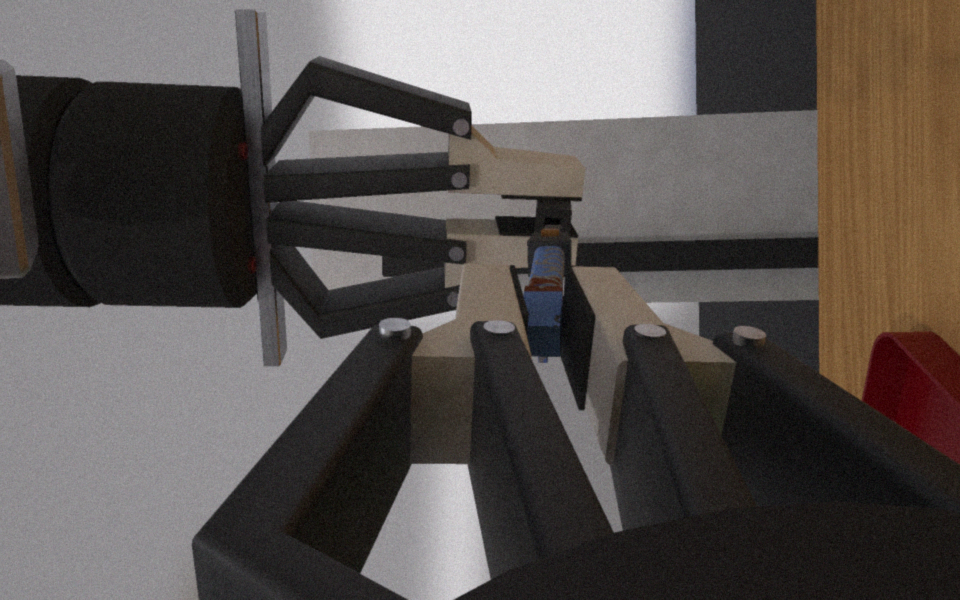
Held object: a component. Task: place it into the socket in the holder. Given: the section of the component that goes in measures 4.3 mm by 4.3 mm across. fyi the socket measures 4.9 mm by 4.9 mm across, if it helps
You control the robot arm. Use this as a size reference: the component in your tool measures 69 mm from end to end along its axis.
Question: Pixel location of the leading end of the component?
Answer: [552, 232]

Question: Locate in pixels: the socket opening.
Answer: [552, 226]

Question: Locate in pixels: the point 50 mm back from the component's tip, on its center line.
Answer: [543, 302]

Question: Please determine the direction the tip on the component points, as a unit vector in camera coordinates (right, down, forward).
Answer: [0.13, -0.38, 0.92]

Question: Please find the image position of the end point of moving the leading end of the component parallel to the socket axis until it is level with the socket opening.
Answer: [552, 219]

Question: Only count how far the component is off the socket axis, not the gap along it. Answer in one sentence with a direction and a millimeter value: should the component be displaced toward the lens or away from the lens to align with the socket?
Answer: It should be displaced 2.0 mm away from the lens.

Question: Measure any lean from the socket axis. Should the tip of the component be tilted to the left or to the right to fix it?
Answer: The tip should be tilted to the left.

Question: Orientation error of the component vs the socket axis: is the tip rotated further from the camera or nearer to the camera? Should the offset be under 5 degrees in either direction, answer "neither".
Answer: neither
